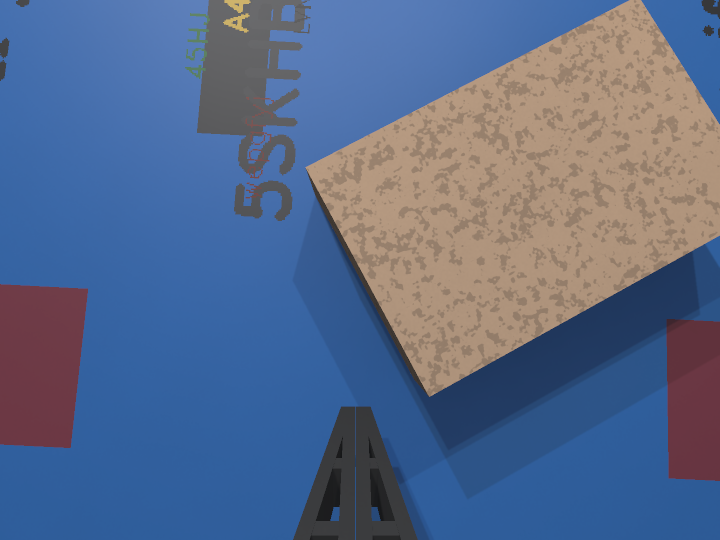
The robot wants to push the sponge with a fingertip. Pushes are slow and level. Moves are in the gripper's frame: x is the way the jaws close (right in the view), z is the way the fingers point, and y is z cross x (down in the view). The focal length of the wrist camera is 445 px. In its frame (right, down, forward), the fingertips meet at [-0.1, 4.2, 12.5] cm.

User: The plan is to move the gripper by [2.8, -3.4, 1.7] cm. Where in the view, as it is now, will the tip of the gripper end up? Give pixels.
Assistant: [451, 287]

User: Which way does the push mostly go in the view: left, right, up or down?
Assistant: up

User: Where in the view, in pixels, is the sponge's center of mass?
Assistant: [518, 200]

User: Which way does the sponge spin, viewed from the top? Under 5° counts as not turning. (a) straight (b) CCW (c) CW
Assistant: a

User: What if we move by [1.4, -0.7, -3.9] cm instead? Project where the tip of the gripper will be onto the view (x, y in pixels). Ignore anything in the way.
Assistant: [428, 525]
